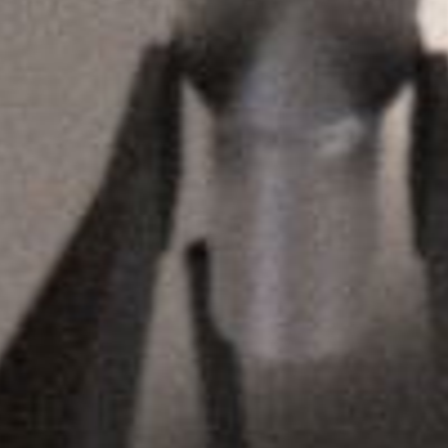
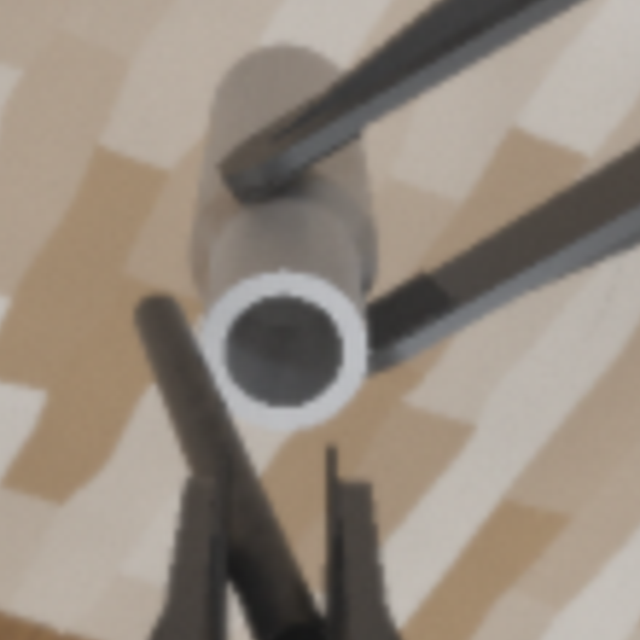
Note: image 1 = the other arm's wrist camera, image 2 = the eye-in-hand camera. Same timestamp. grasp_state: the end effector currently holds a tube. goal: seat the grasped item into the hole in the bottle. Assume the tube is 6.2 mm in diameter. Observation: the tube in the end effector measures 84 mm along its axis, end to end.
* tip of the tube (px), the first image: (205, 249)
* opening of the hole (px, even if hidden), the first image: (291, 301)
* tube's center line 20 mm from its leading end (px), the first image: (219, 372)
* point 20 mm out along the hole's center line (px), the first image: (288, 410)
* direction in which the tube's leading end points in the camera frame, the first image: [-0.07, -0.92, -0.40]
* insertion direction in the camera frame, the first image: [0.03, -0.84, -0.55]
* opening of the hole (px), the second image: (283, 352)
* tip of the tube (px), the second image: (158, 317)
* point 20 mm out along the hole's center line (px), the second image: (283, 414)
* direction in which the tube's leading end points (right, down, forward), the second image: [-0.20, -0.37, 0.91]
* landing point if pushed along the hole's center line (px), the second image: (159, 313)
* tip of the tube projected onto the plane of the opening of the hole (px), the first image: (205, 240)
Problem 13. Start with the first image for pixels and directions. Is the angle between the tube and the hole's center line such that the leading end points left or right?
left
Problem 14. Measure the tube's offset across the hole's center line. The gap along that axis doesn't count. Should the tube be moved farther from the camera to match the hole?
No
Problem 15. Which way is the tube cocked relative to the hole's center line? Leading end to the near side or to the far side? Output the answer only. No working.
far side
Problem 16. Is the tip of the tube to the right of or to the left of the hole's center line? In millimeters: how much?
11.1 mm left
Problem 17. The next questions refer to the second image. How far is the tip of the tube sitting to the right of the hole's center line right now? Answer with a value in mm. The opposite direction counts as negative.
-15.3
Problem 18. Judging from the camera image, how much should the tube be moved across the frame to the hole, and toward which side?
15.3 mm toward the right
